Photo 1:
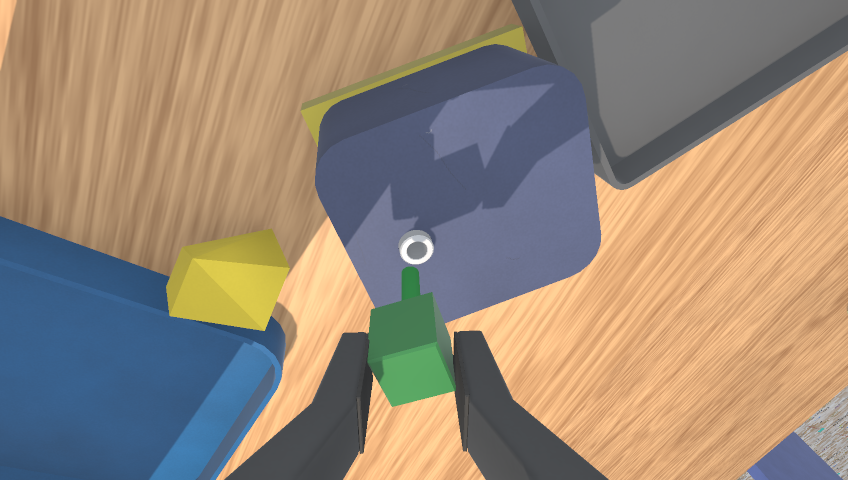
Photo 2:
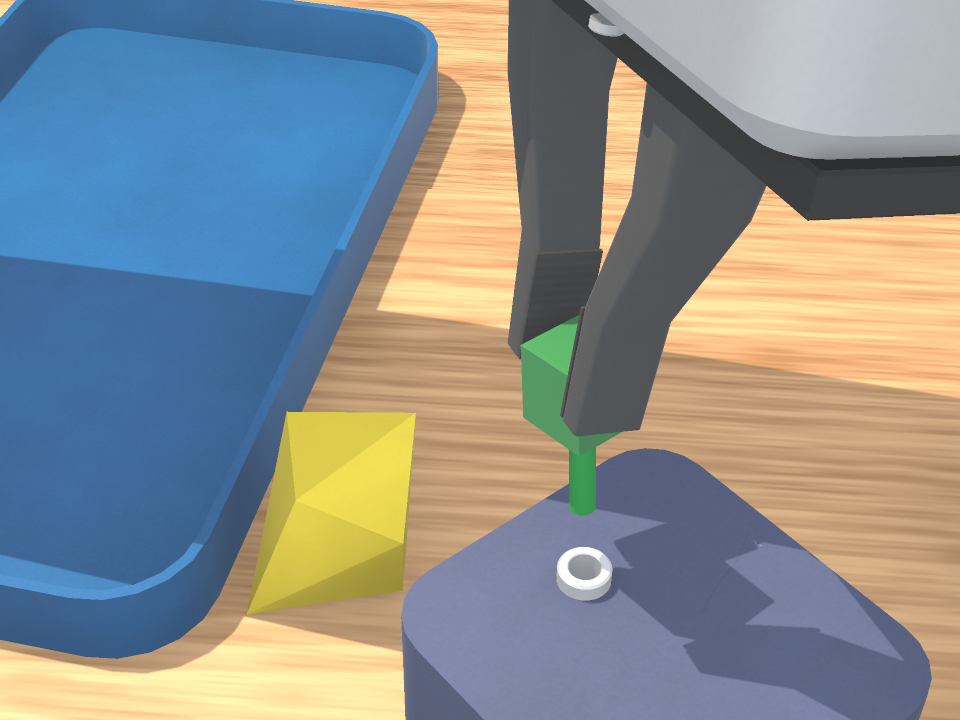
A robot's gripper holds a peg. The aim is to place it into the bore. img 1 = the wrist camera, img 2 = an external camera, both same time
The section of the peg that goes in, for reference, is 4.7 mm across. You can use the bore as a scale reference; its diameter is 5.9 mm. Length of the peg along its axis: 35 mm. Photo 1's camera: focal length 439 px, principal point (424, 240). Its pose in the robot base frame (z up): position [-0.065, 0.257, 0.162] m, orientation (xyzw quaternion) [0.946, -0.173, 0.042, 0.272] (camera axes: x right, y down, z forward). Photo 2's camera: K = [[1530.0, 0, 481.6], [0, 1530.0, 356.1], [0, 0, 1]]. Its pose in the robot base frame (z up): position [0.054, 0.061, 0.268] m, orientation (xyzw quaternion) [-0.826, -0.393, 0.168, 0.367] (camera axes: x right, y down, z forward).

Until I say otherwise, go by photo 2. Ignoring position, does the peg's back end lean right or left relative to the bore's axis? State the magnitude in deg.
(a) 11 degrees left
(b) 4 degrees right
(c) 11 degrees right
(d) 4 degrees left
d

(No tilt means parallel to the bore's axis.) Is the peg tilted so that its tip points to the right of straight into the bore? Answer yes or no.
yes

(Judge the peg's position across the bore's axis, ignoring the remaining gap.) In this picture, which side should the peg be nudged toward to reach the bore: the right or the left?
It should be nudged toward the right.

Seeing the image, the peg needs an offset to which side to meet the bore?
The right

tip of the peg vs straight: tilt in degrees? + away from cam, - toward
-6°

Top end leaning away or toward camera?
away

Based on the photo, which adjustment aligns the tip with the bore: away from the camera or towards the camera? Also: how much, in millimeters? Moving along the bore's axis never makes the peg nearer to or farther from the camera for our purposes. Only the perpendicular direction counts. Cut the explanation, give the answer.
3.6 mm towards

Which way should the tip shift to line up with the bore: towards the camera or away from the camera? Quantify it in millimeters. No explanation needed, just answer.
3.6 mm towards

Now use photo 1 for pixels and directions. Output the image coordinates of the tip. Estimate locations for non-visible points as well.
(410, 272)

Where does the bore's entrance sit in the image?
(417, 250)

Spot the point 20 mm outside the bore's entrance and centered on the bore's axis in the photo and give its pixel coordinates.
(430, 292)

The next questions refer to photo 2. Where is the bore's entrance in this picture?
(584, 566)

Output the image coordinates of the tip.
(582, 508)

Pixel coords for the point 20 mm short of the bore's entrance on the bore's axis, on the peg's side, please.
(591, 490)

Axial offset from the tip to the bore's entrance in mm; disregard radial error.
11.3 mm

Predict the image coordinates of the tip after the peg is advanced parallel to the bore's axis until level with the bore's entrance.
(579, 550)

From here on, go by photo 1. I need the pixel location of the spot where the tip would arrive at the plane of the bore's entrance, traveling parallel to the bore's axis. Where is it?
(404, 250)
